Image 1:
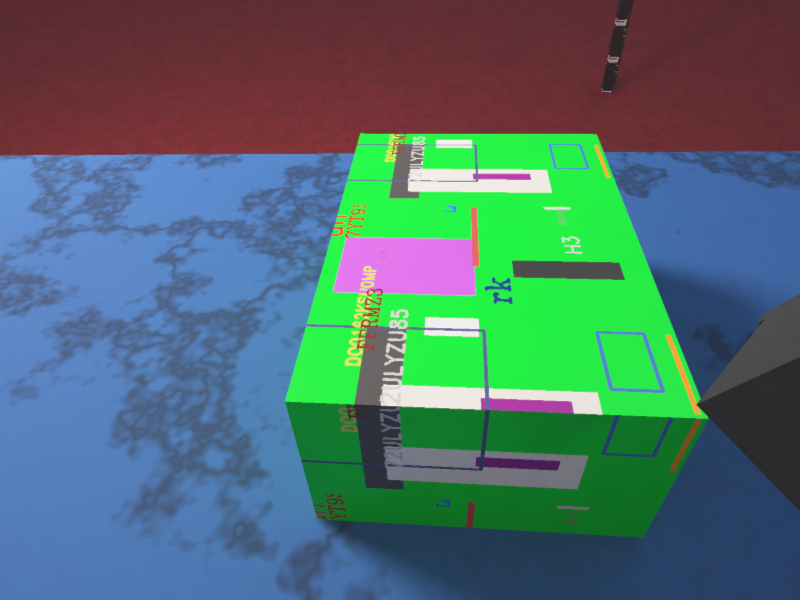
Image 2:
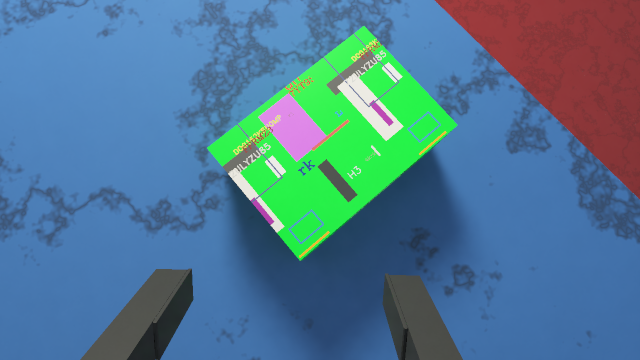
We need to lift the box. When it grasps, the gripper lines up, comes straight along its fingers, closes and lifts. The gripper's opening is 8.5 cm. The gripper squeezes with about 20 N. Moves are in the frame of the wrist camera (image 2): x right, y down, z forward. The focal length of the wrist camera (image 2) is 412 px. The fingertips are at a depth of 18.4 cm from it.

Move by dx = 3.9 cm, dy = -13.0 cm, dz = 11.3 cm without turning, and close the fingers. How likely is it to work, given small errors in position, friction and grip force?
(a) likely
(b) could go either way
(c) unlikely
c
